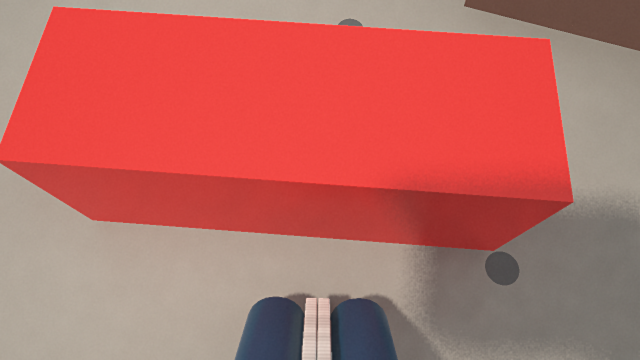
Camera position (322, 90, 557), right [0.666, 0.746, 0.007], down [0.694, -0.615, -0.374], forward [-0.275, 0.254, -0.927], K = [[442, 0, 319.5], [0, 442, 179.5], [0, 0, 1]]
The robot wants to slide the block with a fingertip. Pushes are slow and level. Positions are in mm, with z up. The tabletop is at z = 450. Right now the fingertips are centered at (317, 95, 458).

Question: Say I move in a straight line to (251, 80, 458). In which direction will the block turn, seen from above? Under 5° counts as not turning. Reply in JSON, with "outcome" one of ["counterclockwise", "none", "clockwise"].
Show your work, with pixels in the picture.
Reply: The push goes from (317, 322) to (95, 155).
In the picture, it goes mostly left.
The center of mass is at (294, 140). Projected to the push's height, it's at (296, 160).
The push's line passes below the center of mass.
Pushing left, below the center of mass, turns it clockwise.
Answer: {"outcome": "clockwise"}
